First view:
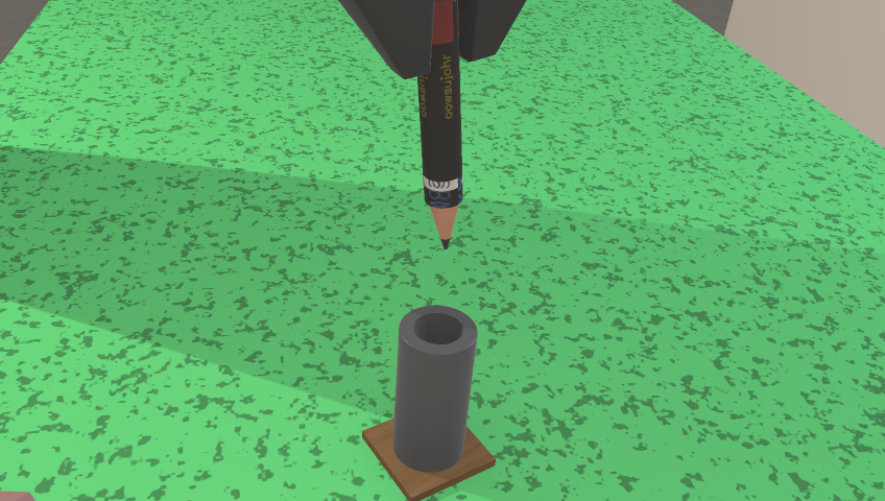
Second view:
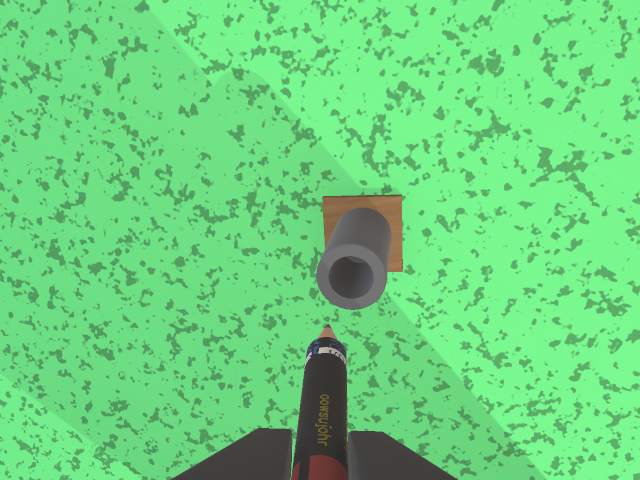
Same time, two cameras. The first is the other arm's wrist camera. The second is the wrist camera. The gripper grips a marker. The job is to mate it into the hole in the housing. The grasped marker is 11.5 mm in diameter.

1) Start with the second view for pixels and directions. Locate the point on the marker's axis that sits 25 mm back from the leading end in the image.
(325, 367)
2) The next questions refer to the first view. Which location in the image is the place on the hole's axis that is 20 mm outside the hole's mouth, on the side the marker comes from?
(442, 276)
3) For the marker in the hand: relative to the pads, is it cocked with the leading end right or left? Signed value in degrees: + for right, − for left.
-2
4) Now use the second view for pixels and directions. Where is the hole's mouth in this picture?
(351, 277)
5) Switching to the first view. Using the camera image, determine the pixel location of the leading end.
(445, 248)
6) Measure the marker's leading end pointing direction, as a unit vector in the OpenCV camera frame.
[0.04, 0.82, 0.57]
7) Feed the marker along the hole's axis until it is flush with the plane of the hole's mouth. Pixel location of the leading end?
(440, 312)
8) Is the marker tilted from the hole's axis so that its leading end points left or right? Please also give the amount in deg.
6 deg right
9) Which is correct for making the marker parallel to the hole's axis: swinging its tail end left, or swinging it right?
Right
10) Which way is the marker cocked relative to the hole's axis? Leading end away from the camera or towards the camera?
Away
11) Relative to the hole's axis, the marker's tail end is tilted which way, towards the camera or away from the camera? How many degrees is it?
2 deg towards
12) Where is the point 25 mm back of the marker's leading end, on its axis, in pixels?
(442, 177)
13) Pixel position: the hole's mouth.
(438, 328)
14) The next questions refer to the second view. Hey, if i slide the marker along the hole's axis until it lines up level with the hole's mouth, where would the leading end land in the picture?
(337, 295)
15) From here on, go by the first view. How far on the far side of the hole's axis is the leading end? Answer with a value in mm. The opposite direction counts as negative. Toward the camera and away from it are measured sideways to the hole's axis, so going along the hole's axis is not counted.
8.5
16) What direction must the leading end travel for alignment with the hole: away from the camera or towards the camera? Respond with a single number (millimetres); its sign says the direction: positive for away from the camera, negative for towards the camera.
-8.5
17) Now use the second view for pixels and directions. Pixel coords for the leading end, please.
(328, 325)
